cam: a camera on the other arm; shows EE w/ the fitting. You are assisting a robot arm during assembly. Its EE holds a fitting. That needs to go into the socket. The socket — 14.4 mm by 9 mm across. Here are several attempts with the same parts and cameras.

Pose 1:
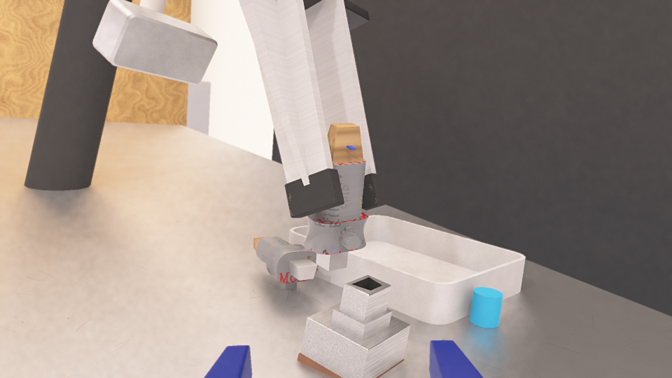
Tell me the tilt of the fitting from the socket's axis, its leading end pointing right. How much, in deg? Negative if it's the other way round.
4.6

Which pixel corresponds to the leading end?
(333, 265)

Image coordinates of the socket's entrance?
(368, 284)

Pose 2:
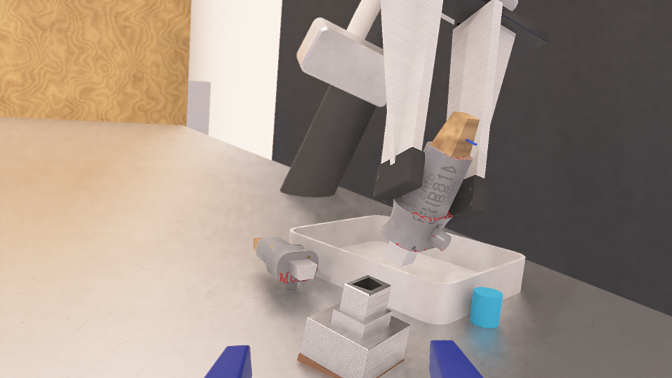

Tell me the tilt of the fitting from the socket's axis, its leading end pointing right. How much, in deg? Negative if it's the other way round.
-11.8

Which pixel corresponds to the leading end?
(399, 259)

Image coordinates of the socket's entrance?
(368, 284)

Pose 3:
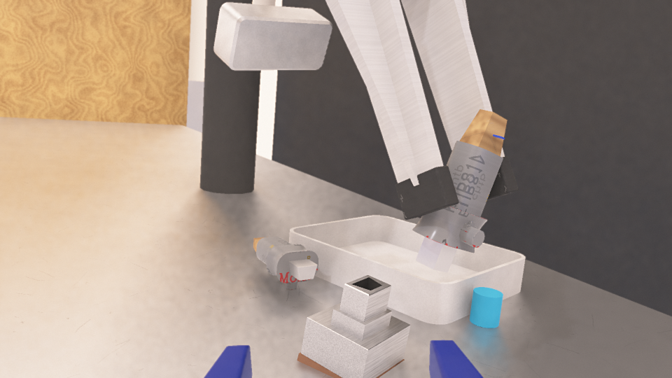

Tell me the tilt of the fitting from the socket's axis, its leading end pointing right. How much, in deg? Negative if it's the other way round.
-9.3

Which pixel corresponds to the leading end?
(433, 267)

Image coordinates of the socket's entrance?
(368, 284)

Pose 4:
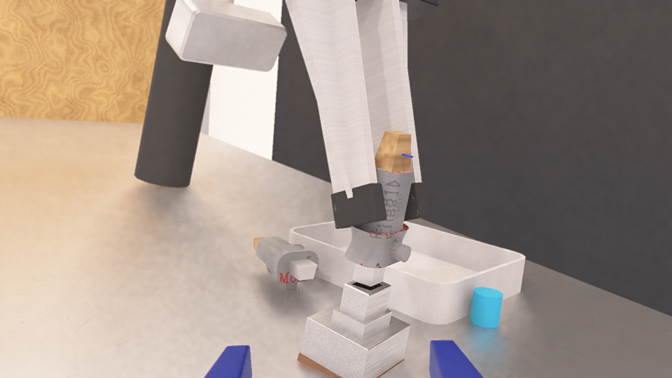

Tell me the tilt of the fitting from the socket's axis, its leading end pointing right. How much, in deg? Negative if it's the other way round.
0.0

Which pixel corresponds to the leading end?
(368, 280)

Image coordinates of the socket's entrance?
(368, 284)

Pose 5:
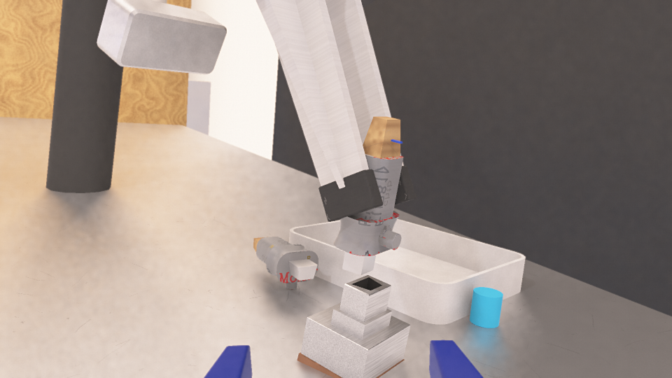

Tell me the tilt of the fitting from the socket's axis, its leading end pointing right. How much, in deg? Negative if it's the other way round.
0.4

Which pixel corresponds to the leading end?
(359, 269)

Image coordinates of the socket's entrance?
(368, 284)

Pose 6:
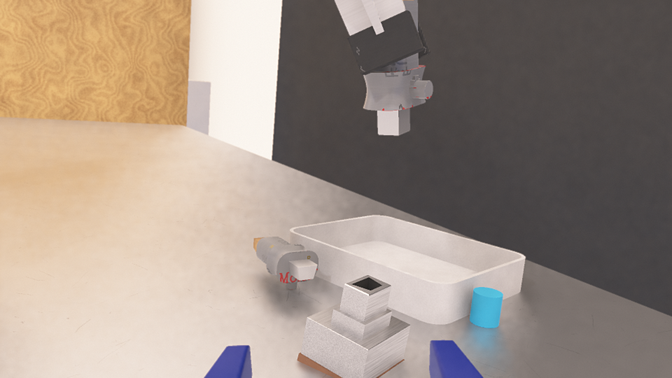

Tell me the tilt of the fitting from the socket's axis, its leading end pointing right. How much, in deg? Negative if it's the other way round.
12.0

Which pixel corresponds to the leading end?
(395, 132)

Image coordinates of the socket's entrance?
(368, 284)

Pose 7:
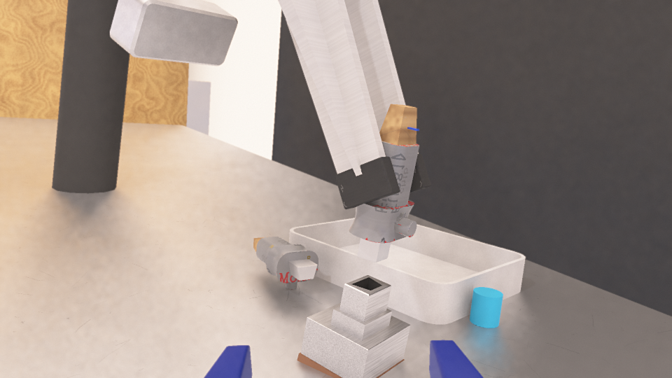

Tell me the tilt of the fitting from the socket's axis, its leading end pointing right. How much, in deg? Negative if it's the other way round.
0.0

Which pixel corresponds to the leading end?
(373, 257)

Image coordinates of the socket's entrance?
(368, 284)

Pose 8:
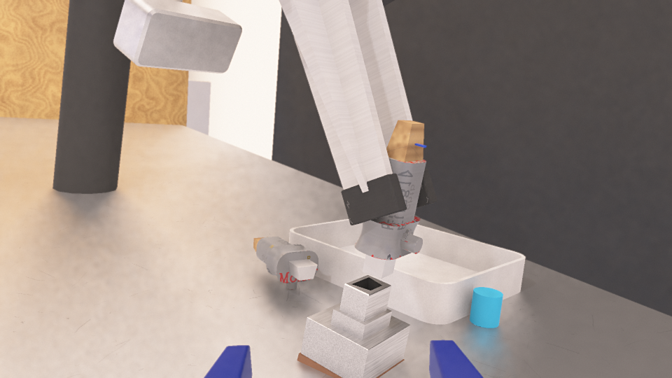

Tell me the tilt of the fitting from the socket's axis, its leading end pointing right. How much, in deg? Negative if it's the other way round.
-0.5

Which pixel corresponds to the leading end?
(379, 272)

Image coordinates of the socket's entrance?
(368, 284)
